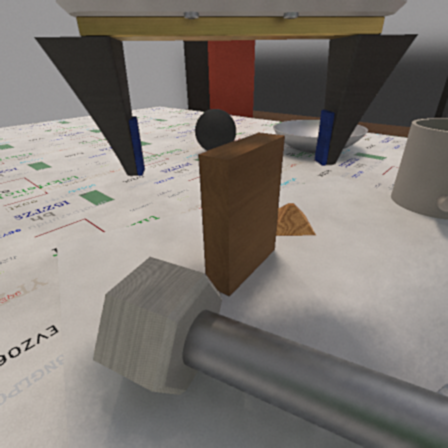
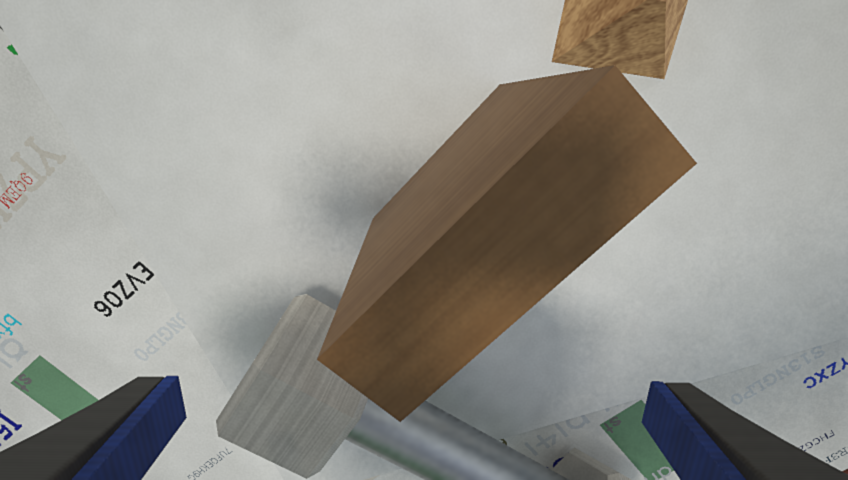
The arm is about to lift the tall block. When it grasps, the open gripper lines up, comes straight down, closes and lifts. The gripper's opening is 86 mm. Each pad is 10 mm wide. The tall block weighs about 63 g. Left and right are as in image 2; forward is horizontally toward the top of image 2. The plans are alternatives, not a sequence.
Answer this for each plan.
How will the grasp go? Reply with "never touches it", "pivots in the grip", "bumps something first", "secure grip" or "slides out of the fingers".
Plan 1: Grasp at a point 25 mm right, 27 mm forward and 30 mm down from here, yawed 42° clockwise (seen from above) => secure grip
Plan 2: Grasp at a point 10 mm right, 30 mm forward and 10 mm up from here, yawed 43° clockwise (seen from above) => never touches it
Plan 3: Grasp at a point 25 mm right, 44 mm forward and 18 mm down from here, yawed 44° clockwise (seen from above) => secure grip
